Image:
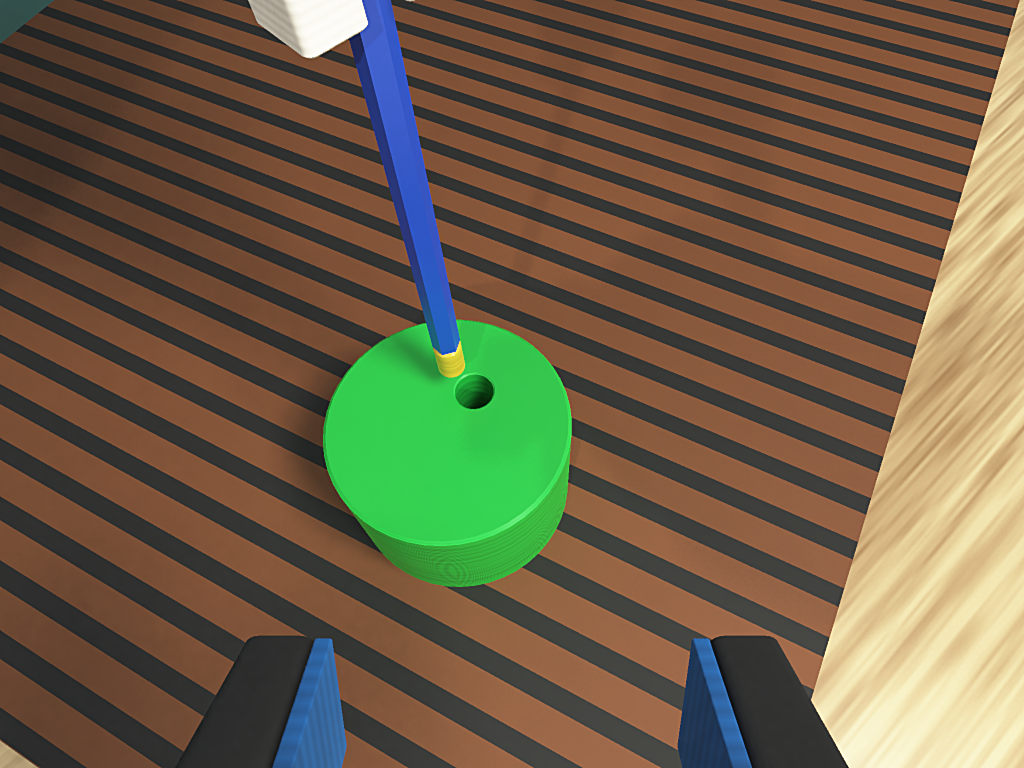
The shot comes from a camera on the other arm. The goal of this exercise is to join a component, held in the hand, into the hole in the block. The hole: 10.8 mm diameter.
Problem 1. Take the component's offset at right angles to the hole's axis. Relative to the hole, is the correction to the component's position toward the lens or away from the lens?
Toward the lens
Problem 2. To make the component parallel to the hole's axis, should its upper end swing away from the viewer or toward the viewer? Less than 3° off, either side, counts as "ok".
ok
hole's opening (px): (474, 390)
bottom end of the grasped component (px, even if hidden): (452, 367)
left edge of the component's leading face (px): (442, 369)
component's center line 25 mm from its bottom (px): (439, 315)
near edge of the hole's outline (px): (477, 407)
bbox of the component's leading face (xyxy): [442, 359, 461, 375]
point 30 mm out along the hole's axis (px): (463, 332)
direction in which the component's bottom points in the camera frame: [0.04, 0.47, 0.88]
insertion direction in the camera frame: [0.04, 0.48, 0.88]
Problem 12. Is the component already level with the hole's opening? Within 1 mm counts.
no
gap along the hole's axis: 9 mm
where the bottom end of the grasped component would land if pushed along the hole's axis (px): (455, 383)
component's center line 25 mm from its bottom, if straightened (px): (440, 315)
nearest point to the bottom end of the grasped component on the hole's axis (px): (471, 375)
